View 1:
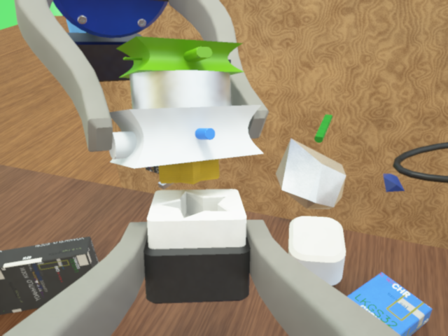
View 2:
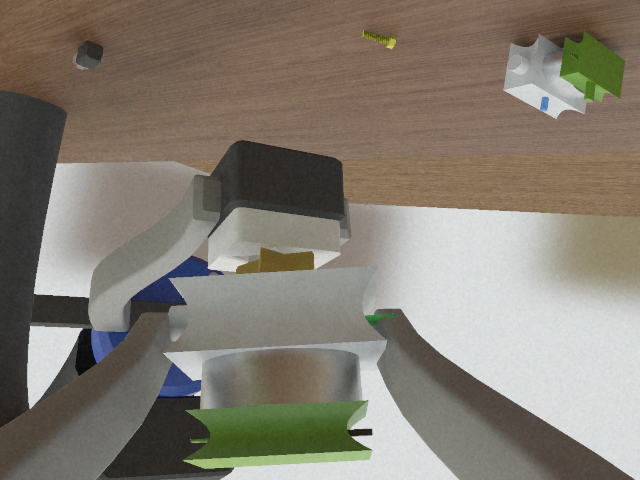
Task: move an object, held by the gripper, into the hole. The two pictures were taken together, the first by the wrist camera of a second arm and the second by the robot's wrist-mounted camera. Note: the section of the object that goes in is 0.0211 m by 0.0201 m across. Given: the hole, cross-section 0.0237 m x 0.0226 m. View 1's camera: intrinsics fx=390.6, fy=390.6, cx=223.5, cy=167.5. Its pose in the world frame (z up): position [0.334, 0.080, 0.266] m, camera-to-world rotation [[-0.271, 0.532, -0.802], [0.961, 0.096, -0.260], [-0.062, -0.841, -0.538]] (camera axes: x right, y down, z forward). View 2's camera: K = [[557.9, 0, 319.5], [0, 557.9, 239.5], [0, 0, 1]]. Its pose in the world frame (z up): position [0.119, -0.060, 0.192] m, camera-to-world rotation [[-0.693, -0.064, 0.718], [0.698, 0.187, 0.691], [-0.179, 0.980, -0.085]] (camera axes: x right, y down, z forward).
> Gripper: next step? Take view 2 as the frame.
Tilt the object's rear end 8.8 degrees away from the viewer, pivoting on its tip. Turn it 27.7 degrees clockwise, as seen from its rear end. Move the object 1.9 mm to the left and 12.7 mm away from the viewer. Then slide it straight in.
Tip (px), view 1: (188, 179)
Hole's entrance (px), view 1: (197, 203)
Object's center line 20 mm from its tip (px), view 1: (185, 123)
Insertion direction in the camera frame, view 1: [-0.01, 0.96, 0.27]
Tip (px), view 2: (279, 263)
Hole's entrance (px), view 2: (272, 261)
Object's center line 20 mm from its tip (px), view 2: (280, 340)
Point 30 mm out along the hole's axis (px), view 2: (272, 372)
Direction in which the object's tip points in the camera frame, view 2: [-0.05, -0.89, 0.45]
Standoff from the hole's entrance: 4.3 mm
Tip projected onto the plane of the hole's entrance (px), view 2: (279, 247)
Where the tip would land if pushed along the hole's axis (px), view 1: (188, 191)
